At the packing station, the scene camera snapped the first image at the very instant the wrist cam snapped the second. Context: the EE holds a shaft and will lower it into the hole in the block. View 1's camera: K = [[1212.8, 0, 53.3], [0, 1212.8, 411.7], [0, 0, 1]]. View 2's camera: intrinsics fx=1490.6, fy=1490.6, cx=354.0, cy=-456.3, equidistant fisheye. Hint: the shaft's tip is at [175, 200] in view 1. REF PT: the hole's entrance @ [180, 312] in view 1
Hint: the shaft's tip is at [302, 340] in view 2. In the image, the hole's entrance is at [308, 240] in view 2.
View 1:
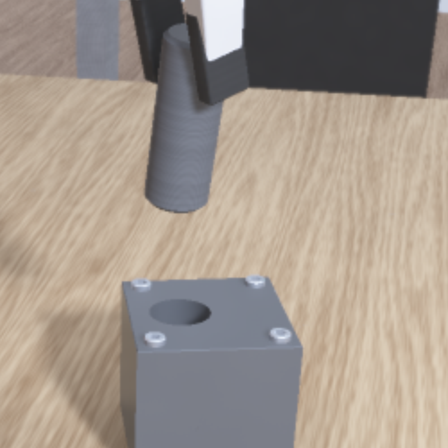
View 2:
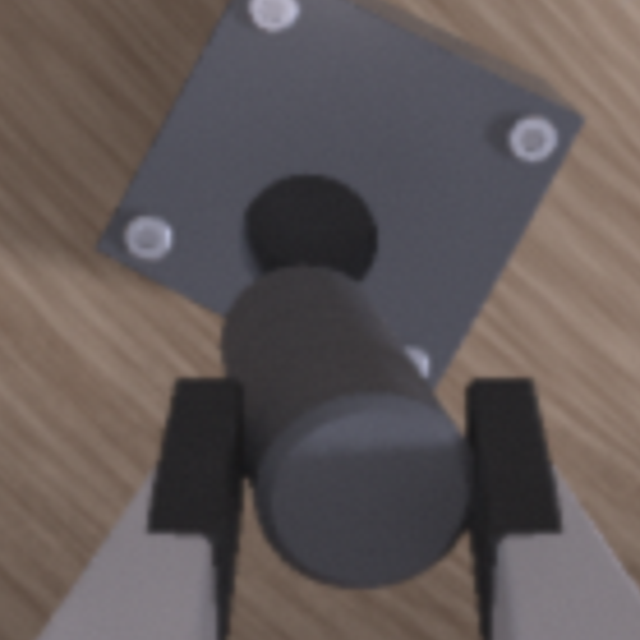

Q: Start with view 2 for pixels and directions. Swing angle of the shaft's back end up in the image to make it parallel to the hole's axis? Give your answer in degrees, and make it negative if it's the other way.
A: 0
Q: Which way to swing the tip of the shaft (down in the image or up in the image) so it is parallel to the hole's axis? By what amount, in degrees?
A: 0°
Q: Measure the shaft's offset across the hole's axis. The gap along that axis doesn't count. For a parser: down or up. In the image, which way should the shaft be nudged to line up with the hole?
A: up
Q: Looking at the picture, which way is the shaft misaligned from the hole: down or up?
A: Down
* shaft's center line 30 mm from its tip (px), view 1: [189, 97]
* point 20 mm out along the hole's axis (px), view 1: [182, 248]
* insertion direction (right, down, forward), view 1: [0.02, 0.87, 0.50]
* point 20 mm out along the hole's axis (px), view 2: [303, 277]
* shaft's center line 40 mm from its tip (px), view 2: [357, 469]
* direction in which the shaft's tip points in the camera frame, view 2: [-0.15, 0.24, 0.96]
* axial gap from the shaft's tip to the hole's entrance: 35.2 mm
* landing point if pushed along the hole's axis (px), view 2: [311, 264]
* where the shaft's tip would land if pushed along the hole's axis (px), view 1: [171, 315]
